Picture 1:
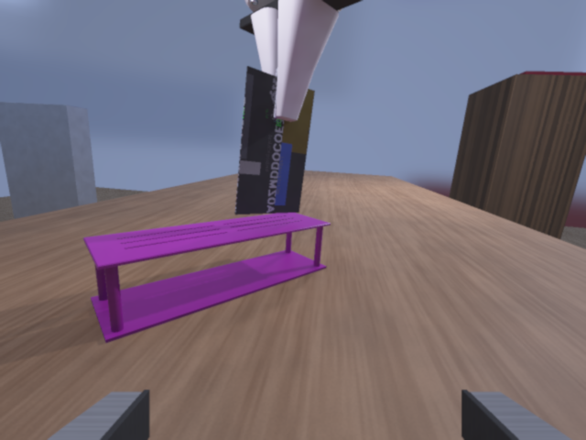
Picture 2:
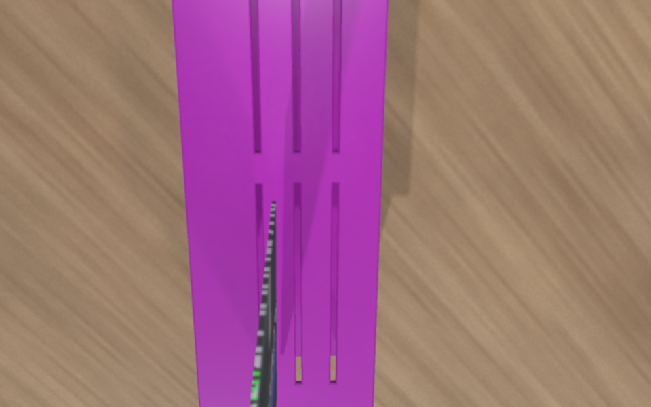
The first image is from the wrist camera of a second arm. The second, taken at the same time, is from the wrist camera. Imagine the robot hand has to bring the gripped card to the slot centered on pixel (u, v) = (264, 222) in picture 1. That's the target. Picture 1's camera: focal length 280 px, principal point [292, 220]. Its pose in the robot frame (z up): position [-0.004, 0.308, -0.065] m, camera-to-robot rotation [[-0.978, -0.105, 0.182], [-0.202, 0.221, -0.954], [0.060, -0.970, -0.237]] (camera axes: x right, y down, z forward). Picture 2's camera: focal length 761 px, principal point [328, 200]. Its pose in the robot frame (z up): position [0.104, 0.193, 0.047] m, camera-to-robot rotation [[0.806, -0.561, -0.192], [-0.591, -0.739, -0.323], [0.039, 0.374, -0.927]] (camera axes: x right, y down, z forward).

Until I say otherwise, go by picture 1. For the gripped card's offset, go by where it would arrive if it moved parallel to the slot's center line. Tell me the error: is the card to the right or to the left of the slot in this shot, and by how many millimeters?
To the right, 3.3 millimeters
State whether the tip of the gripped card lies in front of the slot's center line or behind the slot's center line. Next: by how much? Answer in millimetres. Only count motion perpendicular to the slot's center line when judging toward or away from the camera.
in front, 4.3 mm
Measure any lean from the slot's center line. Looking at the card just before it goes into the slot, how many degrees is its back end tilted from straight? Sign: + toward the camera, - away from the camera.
-2°
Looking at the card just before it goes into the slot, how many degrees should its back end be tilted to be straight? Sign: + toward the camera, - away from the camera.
+2°
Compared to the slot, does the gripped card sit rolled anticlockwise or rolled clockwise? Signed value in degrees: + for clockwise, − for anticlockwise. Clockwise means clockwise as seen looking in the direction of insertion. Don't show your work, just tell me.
1
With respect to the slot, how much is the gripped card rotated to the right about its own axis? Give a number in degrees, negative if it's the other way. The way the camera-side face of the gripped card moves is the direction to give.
-1
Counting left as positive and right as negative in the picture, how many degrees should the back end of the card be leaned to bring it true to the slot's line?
4°
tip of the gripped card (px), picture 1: [269, 213]
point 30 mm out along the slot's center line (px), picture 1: [266, 179]
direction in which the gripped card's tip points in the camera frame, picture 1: [-0.12, 0.97, 0.20]
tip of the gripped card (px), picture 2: [274, 305]
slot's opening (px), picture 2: [297, 289]
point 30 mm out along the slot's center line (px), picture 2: [298, 360]
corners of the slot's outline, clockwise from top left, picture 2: [294, 187], [300, 187], [301, 381], [296, 381]
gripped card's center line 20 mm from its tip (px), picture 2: [270, 359]
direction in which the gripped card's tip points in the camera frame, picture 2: [-0.02, -0.44, 0.90]
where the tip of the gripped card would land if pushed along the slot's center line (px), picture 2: [275, 290]
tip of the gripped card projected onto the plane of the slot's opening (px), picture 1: [269, 223]
